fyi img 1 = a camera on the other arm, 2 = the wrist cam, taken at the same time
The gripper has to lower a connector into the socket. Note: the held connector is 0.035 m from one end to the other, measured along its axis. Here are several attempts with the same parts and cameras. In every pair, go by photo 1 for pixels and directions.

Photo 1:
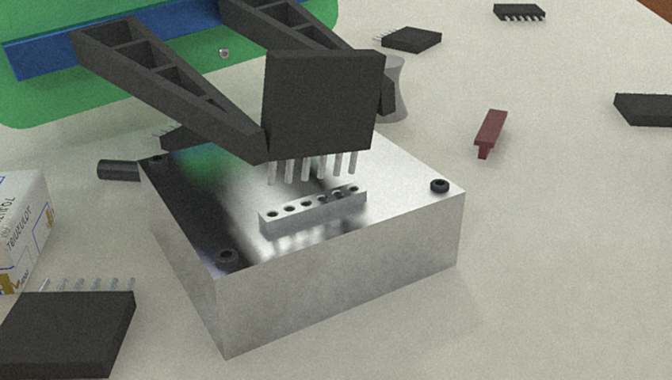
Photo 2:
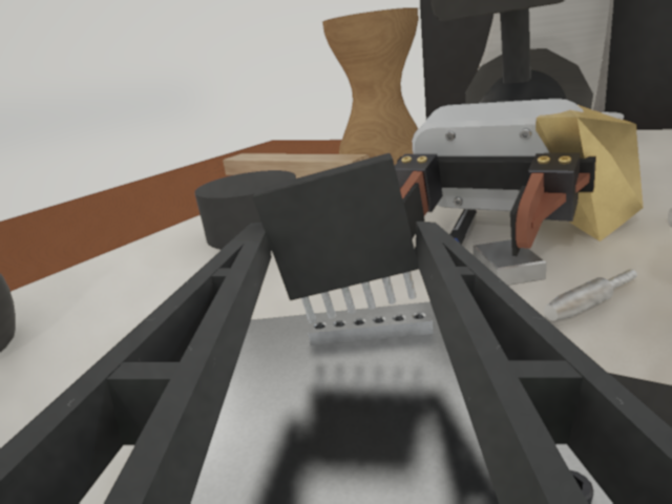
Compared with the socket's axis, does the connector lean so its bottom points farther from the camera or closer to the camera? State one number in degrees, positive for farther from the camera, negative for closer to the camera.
-4
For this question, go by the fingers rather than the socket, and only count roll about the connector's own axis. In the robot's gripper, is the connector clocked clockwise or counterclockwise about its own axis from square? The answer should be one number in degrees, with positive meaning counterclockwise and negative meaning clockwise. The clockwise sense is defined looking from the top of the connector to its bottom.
-1
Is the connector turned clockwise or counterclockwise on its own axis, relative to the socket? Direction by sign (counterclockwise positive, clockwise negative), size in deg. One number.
0
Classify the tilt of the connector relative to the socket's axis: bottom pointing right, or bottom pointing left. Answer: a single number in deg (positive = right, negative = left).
-8
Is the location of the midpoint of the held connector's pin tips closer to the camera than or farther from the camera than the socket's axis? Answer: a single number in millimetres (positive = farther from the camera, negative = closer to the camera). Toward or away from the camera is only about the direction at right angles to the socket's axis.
3
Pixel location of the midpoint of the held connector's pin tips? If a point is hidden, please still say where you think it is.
(312, 178)

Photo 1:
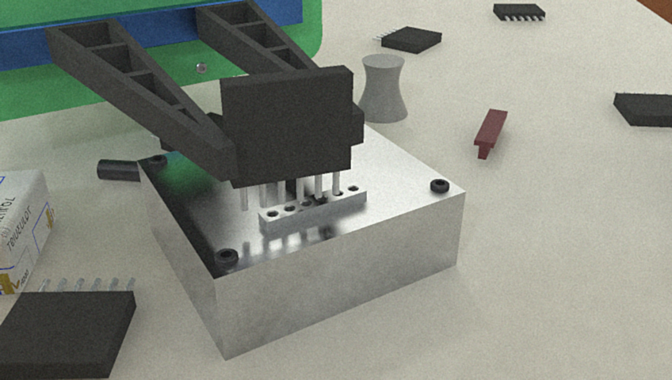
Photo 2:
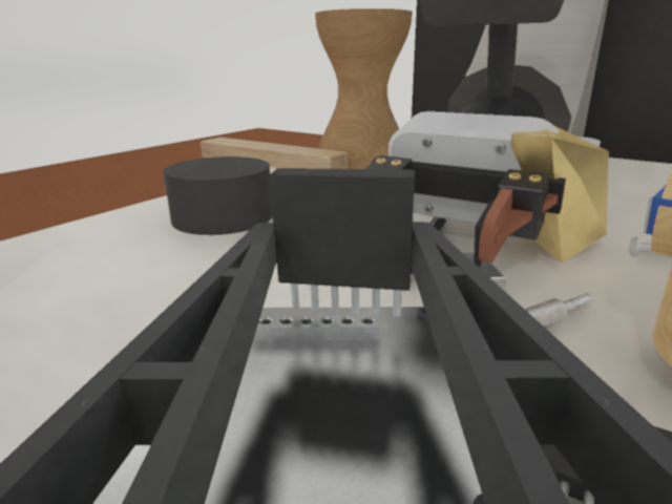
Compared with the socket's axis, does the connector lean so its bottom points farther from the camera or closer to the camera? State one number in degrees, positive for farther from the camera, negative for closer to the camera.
-1
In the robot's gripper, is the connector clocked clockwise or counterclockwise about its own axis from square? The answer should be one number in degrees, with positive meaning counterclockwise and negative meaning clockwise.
-10
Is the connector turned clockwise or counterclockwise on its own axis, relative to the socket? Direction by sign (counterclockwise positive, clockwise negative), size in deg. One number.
-10
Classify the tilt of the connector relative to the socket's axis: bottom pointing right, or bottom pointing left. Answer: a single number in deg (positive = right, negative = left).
-1
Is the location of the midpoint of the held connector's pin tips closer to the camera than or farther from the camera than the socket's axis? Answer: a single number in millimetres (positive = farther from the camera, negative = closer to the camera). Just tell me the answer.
-4
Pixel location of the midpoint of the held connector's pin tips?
(291, 201)
